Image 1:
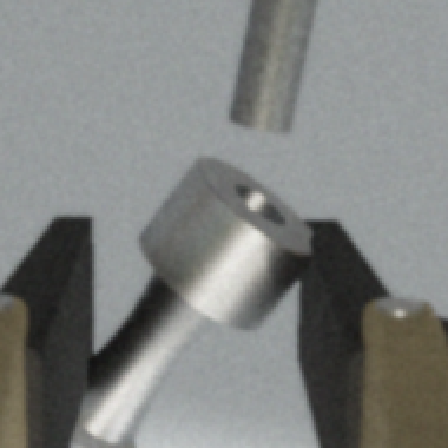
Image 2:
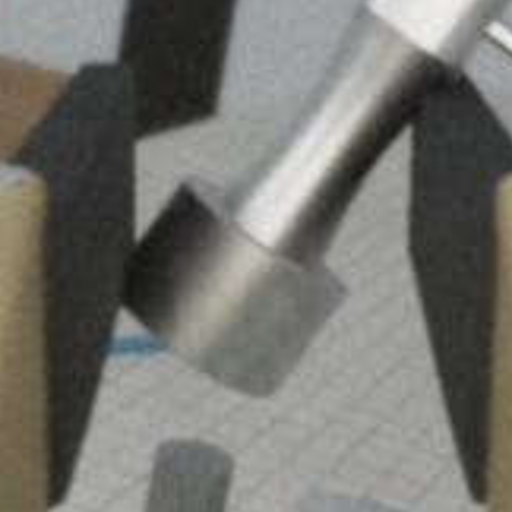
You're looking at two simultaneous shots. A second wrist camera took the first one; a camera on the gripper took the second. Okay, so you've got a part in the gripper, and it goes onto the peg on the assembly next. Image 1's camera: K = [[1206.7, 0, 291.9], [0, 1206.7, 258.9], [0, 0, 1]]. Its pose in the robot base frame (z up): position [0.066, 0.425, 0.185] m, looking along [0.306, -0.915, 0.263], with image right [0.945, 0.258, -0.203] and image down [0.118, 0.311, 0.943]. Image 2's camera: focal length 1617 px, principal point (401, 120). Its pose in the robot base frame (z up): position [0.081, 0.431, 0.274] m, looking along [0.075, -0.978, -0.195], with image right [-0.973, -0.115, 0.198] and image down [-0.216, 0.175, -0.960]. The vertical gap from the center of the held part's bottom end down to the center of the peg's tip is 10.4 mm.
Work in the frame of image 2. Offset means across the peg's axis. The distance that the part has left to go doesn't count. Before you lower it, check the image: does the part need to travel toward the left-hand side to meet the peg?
No
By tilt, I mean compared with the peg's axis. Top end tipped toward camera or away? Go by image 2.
away
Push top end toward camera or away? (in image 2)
toward
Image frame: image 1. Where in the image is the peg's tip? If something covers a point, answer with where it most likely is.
(259, 125)
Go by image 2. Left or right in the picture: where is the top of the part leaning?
Right
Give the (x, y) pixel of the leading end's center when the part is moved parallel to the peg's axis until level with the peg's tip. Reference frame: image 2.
(173, 436)
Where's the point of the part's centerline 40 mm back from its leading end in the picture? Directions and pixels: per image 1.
(81, 432)
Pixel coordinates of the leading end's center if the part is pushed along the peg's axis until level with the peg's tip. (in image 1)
(276, 123)
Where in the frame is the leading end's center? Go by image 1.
(260, 204)
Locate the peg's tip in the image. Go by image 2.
(195, 456)
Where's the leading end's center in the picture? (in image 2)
(191, 337)
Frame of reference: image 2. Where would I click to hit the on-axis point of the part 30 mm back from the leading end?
(374, 87)
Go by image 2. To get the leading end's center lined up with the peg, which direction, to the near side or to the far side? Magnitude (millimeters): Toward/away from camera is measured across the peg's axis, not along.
Near side, 3.6 mm
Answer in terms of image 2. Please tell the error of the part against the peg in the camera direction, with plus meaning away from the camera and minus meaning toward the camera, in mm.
+3.6 mm
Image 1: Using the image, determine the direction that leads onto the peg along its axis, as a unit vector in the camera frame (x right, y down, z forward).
[0.20, -0.94, -0.26]
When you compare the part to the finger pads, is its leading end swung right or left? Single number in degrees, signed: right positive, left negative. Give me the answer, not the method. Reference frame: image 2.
-35
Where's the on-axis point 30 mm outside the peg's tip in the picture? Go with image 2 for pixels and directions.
(251, 157)
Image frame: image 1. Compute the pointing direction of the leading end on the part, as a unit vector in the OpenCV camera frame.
[0.61, -0.75, -0.27]
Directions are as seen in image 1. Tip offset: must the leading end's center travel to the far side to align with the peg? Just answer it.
No
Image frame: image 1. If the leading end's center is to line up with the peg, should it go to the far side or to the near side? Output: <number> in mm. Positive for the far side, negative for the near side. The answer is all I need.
-3.8
